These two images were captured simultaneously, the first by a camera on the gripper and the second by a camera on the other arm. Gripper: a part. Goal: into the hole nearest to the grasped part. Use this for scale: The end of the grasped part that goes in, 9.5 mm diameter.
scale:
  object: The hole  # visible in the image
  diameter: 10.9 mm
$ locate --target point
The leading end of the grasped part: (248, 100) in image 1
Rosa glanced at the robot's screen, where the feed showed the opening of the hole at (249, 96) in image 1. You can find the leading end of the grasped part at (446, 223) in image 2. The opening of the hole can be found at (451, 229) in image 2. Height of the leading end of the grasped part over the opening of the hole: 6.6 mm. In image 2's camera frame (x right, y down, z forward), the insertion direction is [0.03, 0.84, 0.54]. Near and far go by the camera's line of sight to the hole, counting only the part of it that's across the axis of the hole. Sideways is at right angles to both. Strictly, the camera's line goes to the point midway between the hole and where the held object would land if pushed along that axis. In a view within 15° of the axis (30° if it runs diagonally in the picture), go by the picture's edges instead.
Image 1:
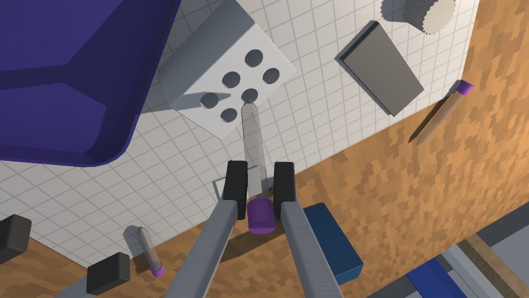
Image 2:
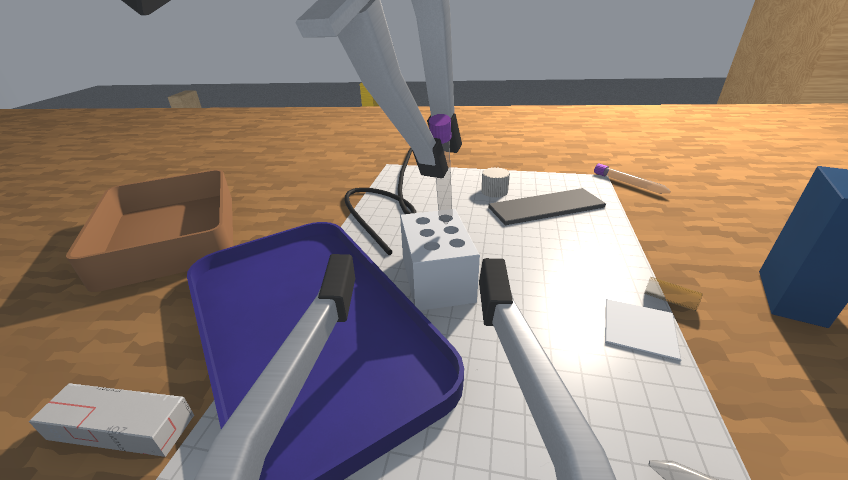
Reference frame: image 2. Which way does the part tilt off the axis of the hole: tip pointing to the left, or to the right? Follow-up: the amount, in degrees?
2 degrees right
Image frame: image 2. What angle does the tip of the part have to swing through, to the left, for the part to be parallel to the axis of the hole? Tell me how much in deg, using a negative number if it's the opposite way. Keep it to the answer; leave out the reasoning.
2
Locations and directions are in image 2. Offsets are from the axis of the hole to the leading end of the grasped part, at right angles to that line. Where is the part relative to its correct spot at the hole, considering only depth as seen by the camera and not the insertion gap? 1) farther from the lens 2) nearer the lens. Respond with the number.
2
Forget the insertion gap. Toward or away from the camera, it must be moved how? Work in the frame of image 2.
Away from the camera
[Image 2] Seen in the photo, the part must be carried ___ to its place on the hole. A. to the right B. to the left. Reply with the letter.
A
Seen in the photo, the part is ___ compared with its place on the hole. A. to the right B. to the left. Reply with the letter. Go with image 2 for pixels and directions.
B
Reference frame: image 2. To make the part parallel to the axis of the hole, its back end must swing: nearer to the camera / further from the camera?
further
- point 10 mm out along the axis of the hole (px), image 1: (255, 105)
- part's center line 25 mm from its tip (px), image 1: (251, 130)
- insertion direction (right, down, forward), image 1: [-0.38, -0.65, 0.66]
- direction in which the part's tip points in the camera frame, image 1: [-0.10, -0.75, 0.65]
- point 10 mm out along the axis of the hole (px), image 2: (451, 217)
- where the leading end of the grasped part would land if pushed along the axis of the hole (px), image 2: (446, 231)
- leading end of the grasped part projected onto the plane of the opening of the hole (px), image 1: (244, 93)
